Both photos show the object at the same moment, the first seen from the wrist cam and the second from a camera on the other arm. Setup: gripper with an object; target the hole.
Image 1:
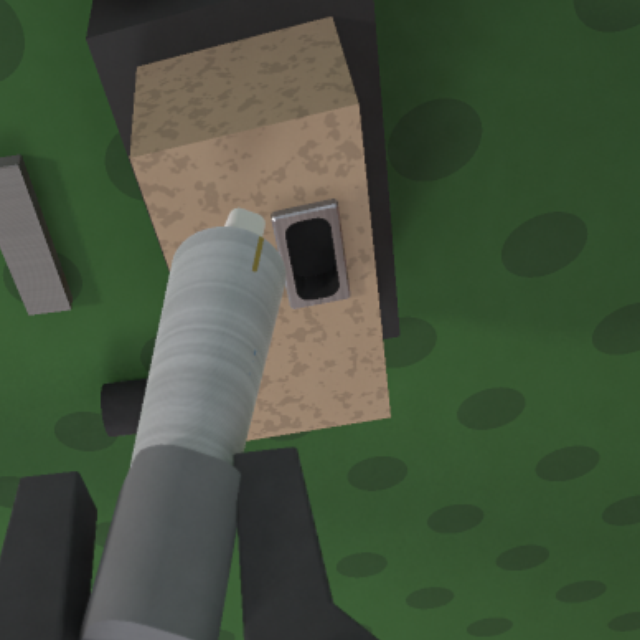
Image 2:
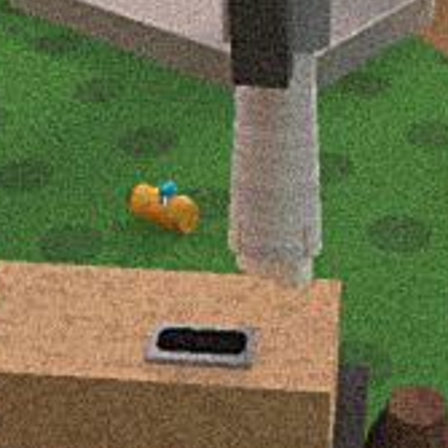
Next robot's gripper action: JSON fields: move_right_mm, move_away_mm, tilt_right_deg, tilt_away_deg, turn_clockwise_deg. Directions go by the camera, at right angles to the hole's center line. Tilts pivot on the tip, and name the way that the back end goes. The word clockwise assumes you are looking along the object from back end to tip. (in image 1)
{"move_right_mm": 15.0, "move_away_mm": 15.1, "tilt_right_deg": 12, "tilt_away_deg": -1, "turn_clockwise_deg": -31}
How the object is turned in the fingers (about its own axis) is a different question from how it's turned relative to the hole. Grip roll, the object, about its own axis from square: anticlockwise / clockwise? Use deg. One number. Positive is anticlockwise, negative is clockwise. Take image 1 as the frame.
-26
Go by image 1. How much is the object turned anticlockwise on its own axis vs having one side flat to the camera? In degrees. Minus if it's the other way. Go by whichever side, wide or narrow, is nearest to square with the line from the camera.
-9
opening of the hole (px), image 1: [313, 261]
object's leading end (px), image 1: [234, 246]
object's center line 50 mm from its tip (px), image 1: [184, 467]
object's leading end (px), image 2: [274, 274]
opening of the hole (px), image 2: [201, 341]
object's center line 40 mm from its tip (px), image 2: [275, 108]
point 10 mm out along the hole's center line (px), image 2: [199, 308]
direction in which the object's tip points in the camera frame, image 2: [-0.02, 0.85, 0.53]
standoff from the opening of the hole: 10.4 mm
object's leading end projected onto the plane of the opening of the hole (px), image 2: [274, 309]
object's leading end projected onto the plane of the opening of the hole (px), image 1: [231, 213]
